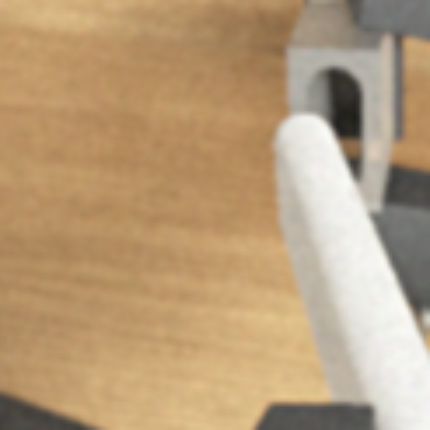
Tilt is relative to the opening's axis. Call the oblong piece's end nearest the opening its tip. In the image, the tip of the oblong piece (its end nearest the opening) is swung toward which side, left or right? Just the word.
left
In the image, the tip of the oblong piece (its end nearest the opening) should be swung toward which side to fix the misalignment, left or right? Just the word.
right
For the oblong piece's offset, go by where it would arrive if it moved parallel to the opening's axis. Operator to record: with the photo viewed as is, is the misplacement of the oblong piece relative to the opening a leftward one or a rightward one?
Leftward
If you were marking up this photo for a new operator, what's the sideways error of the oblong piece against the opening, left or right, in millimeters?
Left, 1.8 mm
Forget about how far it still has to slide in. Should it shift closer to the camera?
Yes
